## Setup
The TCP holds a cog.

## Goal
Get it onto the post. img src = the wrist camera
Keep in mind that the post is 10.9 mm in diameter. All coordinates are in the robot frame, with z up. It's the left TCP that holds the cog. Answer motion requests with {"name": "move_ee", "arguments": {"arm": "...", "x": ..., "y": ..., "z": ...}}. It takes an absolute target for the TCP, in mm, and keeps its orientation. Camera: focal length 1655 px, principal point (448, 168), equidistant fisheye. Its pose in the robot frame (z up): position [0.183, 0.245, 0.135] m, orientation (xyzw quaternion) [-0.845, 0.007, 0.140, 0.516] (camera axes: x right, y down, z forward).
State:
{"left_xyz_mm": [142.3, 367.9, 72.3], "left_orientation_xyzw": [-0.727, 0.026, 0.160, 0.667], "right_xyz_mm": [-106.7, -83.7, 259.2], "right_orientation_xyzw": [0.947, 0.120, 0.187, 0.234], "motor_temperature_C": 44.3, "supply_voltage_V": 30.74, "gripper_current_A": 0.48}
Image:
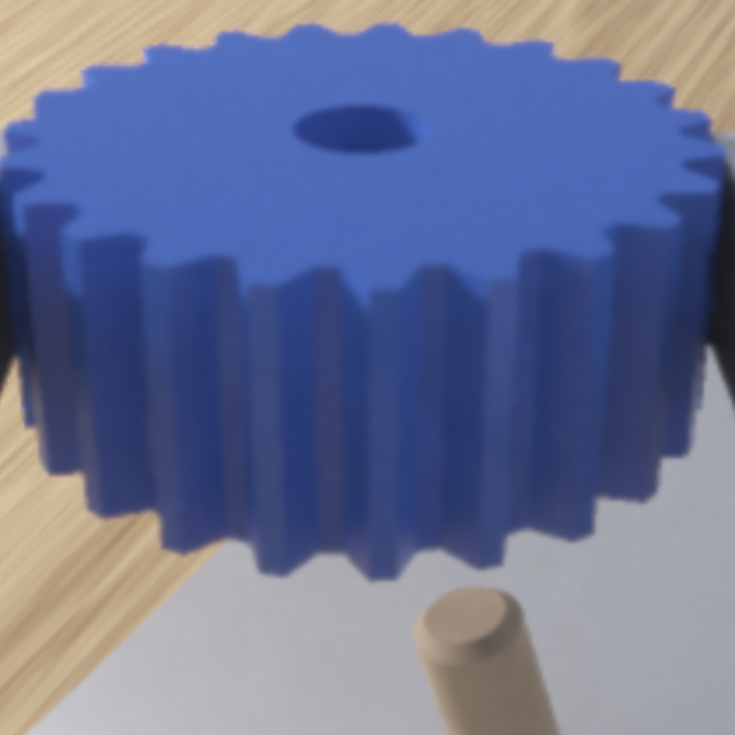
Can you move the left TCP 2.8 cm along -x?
{"name": "move_ee", "arguments": {"arm": "left", "x": 114.3, "y": 367.9, "z": 72.3}}
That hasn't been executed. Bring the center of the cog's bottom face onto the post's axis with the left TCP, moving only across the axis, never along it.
{"name": "move_ee", "arguments": {"arm": "left", "x": 144.4, "y": 368.3, "z": 72.3}}
